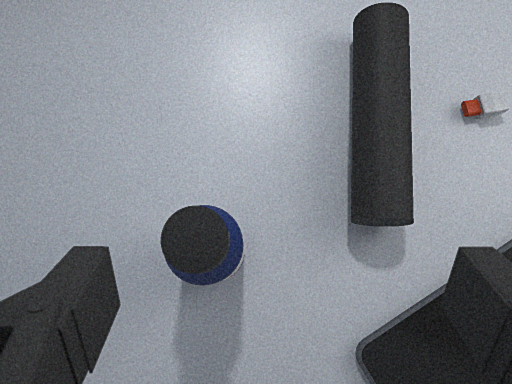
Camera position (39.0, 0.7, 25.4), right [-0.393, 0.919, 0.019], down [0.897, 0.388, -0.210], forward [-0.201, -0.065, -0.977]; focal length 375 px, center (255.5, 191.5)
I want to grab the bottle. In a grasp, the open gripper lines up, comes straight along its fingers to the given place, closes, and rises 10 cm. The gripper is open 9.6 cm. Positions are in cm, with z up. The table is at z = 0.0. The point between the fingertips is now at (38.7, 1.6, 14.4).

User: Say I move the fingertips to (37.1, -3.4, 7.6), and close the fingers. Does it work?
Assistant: Yes.

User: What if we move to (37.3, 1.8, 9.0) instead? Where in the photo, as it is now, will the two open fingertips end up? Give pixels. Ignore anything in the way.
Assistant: (177, 246) and (398, 247)

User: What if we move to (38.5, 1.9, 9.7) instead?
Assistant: (163, 273) and (398, 273)

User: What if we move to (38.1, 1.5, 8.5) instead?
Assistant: (164, 262) and (381, 262)
